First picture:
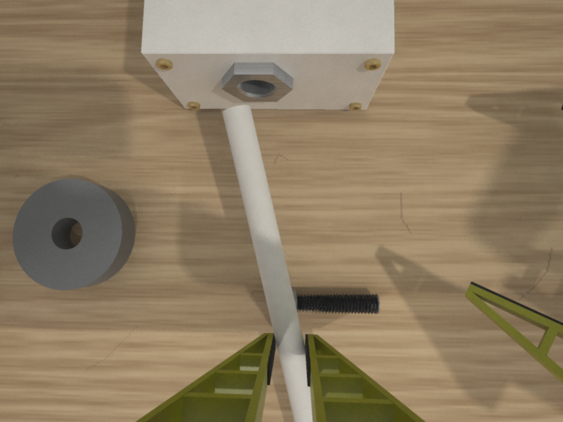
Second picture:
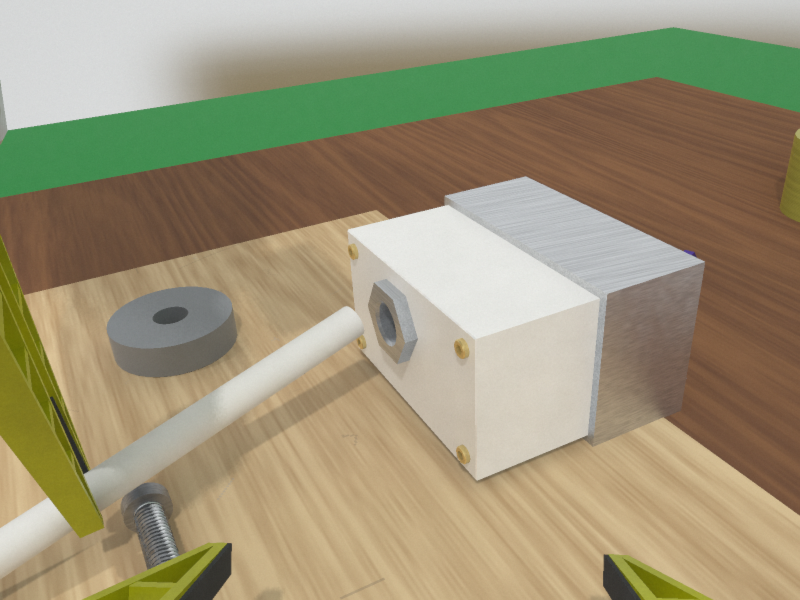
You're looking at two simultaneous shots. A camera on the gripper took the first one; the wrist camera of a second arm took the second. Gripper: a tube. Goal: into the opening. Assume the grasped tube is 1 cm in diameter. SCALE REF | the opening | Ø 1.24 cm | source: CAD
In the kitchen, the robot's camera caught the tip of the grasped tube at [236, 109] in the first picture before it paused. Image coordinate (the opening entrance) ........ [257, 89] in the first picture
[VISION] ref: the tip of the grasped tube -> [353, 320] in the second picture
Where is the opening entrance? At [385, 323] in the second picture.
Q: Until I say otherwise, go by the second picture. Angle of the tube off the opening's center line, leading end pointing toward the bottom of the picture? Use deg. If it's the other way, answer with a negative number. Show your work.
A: Leading end at [353, 320]
50 mm back along its center line: [211, 414]
If it were straight, that would be at [187, 369]
The difference has a component of 49.3 px toward the bottom of the picture
At about 3.67 px/mm, that's 49.3 / 3.67 = 13.4 mm
Its back end leans asin(13.4 / 50) = 16° that way, so its leading end points toward the top of the picture
Final answer: -16

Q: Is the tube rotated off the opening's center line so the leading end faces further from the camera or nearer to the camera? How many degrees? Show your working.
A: If it were straight, the tube would be seen about 72° from end-on
It's seen about 66° from end-on
Its back end leans 72 - 66 = 6° nearer to the camera, so its leading end points further from the camera
Final answer: further, 6°

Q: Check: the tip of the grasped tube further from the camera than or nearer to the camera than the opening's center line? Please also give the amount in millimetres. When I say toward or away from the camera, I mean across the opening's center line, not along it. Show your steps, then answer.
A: The second picture: leading end at [353, 320], opening at [385, 323]
The first picture: leading end at [236, 109], opening at [257, 89]
Let g be the gap along the axis, d the offset away from the second picture's camera, and s the offset downward in the second picture
s ≈ -3.5 mm
In the second picture it looks 9.0 mm out along the axis: 0.94 g + 0.35 d = 9.0
In the first picture it looks -7.1 mm across the axis (right is positive): -0.77 d + 0.63 s = -7.1
Solving: g = 7.2 mm, d = 6.4 mm
Final answer: further, 6.4 mm
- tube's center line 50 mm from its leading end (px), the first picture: [268, 246]
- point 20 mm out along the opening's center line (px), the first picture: [255, 144]
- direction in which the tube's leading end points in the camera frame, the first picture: [-0.22, -0.97, -0.06]
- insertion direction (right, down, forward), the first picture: [0.02, -0.99, 0.10]
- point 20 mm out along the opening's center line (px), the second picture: [322, 342]
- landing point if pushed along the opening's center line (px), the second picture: [375, 314]
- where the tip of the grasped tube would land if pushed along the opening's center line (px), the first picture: [237, 89]
